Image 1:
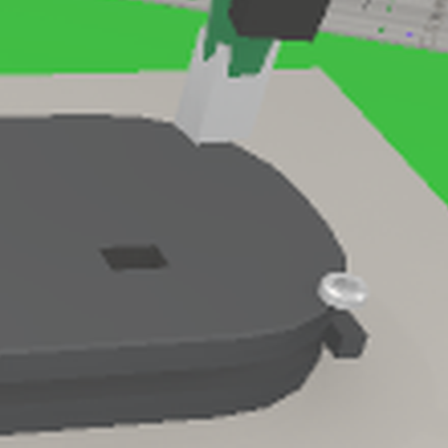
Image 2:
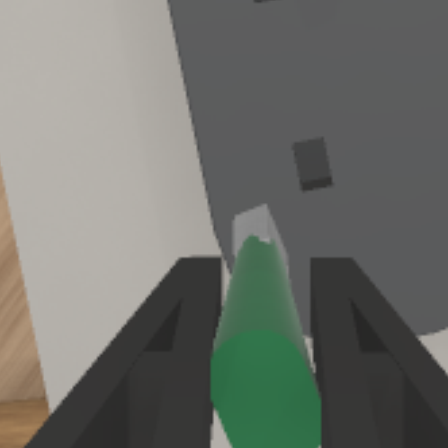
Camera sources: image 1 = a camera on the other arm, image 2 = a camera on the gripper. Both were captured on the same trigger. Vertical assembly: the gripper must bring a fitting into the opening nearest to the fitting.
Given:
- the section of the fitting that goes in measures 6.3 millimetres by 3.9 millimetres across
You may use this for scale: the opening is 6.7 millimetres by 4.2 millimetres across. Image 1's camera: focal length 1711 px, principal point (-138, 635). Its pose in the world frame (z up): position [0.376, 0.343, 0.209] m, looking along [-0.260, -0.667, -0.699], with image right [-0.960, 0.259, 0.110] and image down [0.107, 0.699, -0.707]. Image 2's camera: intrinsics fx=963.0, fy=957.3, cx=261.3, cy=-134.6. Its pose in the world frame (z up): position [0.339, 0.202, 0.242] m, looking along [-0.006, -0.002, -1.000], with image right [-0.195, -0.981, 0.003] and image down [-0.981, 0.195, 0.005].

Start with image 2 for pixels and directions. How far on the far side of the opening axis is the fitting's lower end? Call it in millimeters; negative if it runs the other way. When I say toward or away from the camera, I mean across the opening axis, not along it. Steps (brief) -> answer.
Image 2: leading end at (260, 234), opening at (312, 164)
Image 1: leading end at (211, 131), opening at (134, 257)
Let g be the gap along the axis, d the offset away from image 2's camera, and s the offset to the right in image 2
s ≈ -7.1 mm
In image 2 it looks 6.5 mm out along the axis: 0.31 g + 0.95 d + 0.08 s = 6.5
In image 1 it looks 12.9 mm out along the axis: 0.86 g + 0.2 d + 0.47 s = 12.9
Solving: g = 18.6 mm, d = 1.4 mm
=> 1.4

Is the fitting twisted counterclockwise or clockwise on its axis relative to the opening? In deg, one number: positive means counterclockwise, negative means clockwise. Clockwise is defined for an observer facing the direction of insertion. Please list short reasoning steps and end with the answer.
Across its leading end, its midline runs from (244, 240) to (276, 227)
Matched to the opening, that would run from (243, 237) to (277, 230)
So it's rolled about 11° counterclockwise
=> 11

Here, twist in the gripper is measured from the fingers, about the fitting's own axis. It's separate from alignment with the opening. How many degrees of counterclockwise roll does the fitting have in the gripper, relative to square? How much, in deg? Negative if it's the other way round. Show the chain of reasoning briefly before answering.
Across its leading end, its midline runs from (244, 240) to (276, 227)
Square in the fingers, that would run from (243, 234) to (277, 234)
So it's rolled about 22° counterclockwise
=> 22

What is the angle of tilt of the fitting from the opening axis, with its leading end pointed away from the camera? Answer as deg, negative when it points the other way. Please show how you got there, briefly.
If it were straight, the fitting would be seen about 21° from end-on
It's seen about 23° from end-on
Its rear end leans 23 - 21 = 2° away from the camera, so its leading end points towards the camera
=> -2

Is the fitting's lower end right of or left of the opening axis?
Left

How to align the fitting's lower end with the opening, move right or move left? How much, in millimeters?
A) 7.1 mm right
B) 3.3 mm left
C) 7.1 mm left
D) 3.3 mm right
A

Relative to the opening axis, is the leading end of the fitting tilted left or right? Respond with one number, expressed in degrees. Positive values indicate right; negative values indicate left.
-1

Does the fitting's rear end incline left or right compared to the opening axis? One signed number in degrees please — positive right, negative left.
1
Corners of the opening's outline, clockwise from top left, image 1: (98, 248), (155, 245), (170, 267), (112, 270)
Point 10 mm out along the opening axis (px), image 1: (156, 172)
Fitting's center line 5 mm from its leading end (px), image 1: (226, 81)
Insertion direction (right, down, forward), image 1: [-0.11, 0.71, 0.70]
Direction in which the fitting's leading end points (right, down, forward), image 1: [-0.13, 0.71, 0.69]
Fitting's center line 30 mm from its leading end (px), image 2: (265, 384)
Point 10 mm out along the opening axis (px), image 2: (317, 190)
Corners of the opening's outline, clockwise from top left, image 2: (292, 143), (323, 136), (333, 185), (301, 192)
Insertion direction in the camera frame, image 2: [0.00, -0.01, 1.00]
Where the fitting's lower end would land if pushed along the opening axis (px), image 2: (260, 180)
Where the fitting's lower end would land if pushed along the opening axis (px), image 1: (165, 296)
